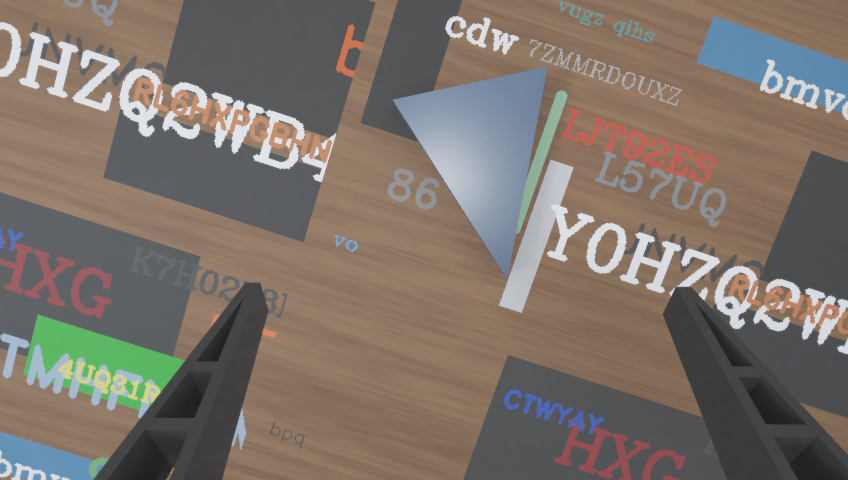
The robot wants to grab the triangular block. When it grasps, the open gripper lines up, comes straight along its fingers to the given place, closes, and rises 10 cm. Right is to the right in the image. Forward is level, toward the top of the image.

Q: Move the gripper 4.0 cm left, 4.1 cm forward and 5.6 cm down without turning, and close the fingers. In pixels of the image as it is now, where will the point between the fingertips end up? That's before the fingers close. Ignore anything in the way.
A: (341, 148)

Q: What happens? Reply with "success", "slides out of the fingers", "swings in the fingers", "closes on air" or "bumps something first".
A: bumps something first

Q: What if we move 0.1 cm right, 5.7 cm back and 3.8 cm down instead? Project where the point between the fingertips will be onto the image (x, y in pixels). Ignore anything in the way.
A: (458, 436)

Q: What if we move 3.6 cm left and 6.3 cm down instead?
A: (357, 260)

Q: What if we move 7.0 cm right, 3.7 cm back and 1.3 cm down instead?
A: (707, 414)

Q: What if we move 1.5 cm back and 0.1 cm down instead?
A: (465, 355)

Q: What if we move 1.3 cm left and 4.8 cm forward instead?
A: (413, 105)

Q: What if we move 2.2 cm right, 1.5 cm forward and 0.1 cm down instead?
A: (552, 238)
